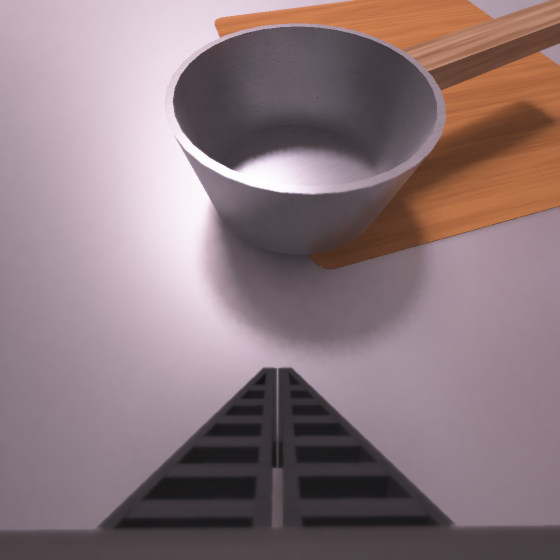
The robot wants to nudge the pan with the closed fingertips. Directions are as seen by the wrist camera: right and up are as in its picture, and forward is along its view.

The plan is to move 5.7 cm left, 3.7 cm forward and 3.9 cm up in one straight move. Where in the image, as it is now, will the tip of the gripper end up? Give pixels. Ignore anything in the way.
[162, 268]

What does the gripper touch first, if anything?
Nothing

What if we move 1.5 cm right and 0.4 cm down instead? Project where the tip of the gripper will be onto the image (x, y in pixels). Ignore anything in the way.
[321, 387]

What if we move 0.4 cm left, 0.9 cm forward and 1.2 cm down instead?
[267, 400]

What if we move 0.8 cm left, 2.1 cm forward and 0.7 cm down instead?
[259, 373]
